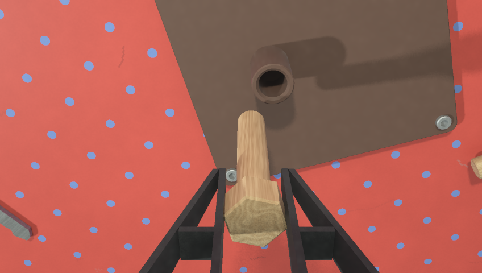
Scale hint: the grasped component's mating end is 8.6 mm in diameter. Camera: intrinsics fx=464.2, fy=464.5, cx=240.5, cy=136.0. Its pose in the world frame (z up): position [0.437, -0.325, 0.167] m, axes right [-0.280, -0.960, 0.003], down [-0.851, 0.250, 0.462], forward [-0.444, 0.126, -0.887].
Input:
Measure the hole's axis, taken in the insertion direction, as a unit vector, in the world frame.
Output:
[0.00, 0.00, -1.00]

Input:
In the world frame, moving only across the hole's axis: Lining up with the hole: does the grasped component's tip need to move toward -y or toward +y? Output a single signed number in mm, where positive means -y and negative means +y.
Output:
10

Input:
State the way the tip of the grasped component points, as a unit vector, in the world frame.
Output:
[0.00, 0.00, -1.00]
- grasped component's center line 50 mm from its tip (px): [255, 218]
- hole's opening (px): [273, 84]
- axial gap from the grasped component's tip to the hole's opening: 7 mm
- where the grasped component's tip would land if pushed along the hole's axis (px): [250, 112]
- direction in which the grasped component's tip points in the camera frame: [0.00, -0.46, 0.89]
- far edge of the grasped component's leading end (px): [252, 132]
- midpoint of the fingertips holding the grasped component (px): [253, 176]
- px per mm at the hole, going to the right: 3.1
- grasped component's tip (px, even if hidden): [251, 122]

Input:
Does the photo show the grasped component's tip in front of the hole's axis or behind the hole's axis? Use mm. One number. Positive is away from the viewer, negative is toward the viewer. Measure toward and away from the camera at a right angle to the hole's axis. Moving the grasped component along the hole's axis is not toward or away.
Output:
9

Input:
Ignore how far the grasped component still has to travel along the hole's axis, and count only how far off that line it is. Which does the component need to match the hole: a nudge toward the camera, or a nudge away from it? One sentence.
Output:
It needs a nudge toward the camera.
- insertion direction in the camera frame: [0.00, -0.46, 0.89]

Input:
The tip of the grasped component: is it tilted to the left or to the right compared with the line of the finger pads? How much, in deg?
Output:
0°
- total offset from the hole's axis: 12 mm
